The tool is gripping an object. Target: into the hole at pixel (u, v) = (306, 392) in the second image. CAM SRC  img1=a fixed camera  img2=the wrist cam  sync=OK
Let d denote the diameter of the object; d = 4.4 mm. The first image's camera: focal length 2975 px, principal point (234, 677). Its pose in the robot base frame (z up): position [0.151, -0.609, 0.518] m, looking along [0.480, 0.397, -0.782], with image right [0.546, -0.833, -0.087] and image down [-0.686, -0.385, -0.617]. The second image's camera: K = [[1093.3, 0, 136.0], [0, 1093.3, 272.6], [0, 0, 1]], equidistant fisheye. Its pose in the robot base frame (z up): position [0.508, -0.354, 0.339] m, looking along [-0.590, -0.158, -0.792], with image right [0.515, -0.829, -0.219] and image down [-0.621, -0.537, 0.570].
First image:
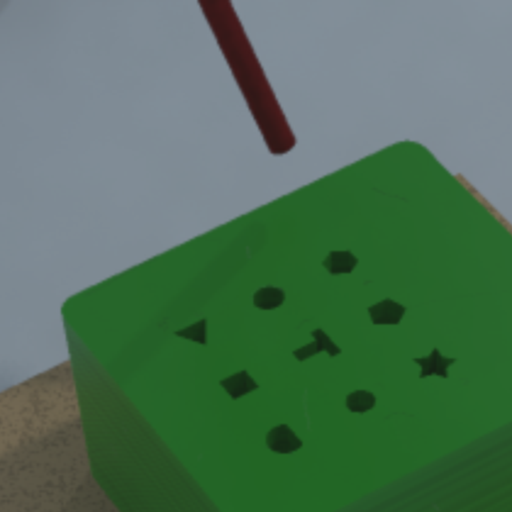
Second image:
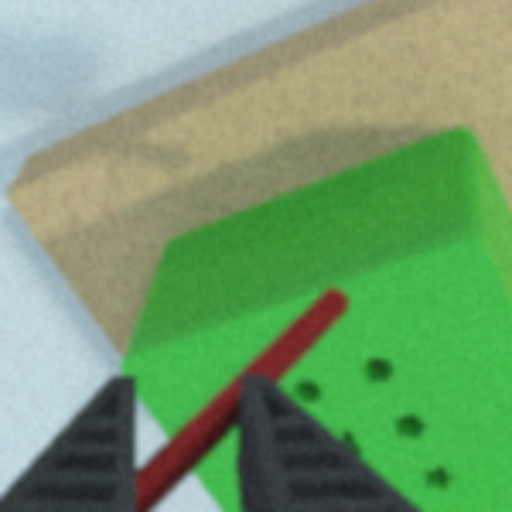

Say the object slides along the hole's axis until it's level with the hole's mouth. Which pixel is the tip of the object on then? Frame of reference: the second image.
(339, 271)

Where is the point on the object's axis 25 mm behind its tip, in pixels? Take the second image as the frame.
(262, 374)

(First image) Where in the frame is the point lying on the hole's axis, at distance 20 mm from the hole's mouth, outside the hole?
(257, 197)

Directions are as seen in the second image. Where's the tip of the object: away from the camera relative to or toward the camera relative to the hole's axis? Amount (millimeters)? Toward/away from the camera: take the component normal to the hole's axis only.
24.6 mm toward

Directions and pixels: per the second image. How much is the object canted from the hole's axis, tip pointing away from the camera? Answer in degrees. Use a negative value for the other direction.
11

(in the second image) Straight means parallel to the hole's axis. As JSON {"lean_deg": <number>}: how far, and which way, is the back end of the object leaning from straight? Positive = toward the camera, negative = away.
{"lean_deg": 11}

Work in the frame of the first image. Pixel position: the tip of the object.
(283, 147)

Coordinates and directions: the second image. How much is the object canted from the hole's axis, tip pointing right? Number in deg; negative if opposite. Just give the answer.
19

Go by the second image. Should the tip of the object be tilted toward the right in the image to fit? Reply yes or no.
no

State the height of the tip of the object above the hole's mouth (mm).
7.3

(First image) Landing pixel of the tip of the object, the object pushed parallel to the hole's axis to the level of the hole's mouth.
(287, 183)

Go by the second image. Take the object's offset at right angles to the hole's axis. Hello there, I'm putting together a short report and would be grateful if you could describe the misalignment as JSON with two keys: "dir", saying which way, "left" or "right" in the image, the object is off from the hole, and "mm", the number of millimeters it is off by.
{"dir": "right", "mm": 2.5}

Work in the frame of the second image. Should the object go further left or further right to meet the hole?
left

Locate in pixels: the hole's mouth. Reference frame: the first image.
(268, 297)

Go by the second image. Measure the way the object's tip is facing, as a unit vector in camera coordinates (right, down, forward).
[0.52, -0.35, 0.78]

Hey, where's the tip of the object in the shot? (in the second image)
(336, 300)

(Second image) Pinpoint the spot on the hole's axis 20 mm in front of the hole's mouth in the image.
(292, 480)

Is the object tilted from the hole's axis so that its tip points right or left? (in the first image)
Right
